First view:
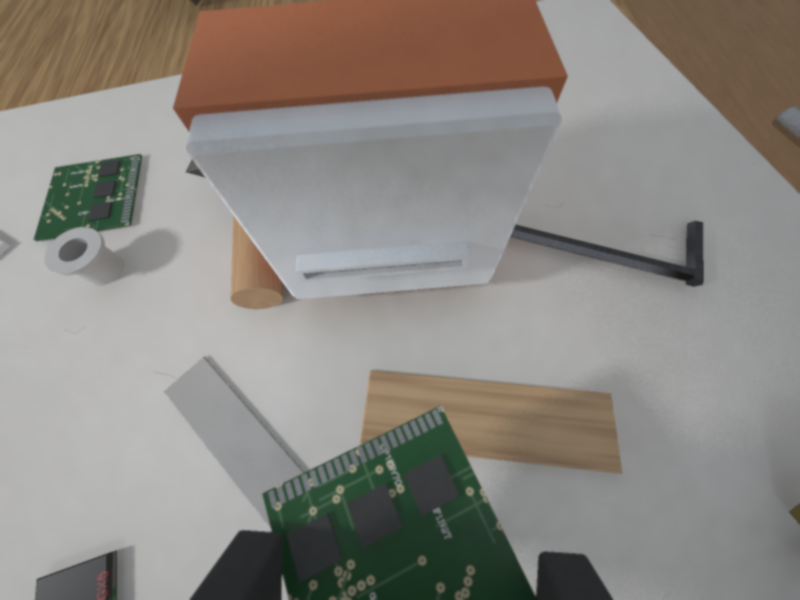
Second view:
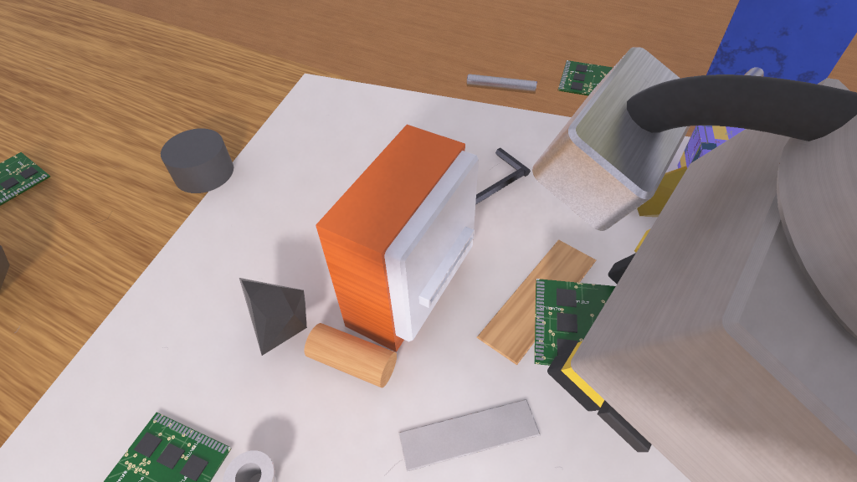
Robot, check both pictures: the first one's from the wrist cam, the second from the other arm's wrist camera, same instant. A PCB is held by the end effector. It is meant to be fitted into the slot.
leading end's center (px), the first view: (355, 447)
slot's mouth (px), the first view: (384, 269)
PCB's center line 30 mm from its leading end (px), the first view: (408, 590)
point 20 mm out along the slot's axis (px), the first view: (388, 332)
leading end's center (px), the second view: (535, 318)
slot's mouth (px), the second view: (452, 267)
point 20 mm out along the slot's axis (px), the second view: (487, 282)
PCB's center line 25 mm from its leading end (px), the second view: (589, 324)
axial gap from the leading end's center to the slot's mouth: 49 mm
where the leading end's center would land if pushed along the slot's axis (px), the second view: (444, 279)
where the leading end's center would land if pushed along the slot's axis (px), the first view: (351, 270)

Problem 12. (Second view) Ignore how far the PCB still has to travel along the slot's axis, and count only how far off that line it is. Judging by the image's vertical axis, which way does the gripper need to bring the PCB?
Up

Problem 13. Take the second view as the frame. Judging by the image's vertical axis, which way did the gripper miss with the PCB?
Down

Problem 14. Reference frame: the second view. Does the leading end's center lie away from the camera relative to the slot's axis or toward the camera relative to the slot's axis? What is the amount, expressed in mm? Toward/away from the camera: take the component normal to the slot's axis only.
toward, 7 mm

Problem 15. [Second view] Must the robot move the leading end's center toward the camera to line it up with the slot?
no

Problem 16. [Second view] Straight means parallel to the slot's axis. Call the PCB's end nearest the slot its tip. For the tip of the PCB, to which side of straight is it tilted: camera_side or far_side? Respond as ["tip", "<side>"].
["tip", "camera_side"]

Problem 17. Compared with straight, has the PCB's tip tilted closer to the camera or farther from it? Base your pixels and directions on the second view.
Closer to the camera.

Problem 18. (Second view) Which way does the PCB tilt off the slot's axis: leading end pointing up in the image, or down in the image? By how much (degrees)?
down, 18°

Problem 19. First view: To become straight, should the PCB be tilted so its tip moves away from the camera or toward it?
It should be tilted so its tip moves toward the camera.

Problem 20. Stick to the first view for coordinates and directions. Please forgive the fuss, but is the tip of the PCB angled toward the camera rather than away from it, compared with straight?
No
